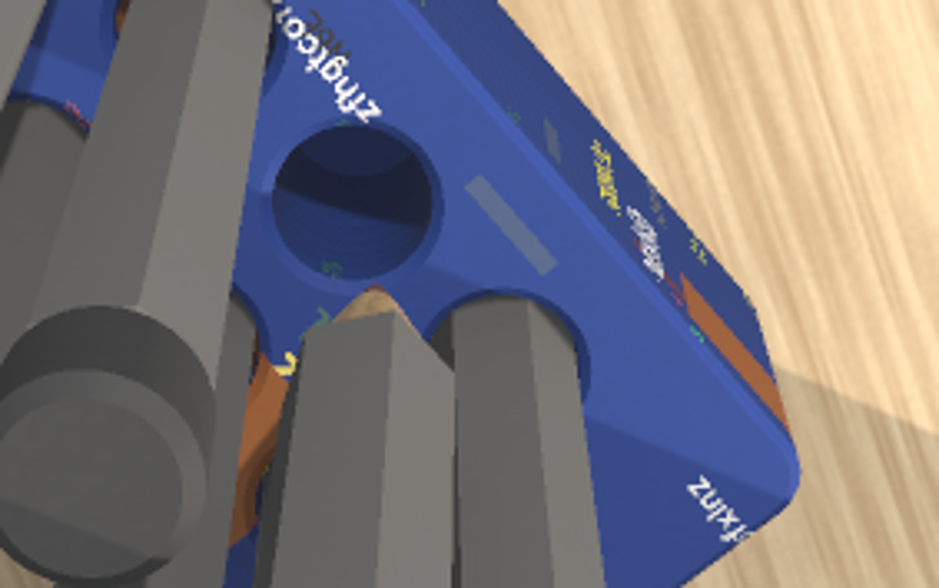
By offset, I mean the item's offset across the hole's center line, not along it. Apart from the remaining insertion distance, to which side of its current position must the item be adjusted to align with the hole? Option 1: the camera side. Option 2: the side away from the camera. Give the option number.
1
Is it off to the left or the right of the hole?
right
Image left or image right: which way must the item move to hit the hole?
Image left
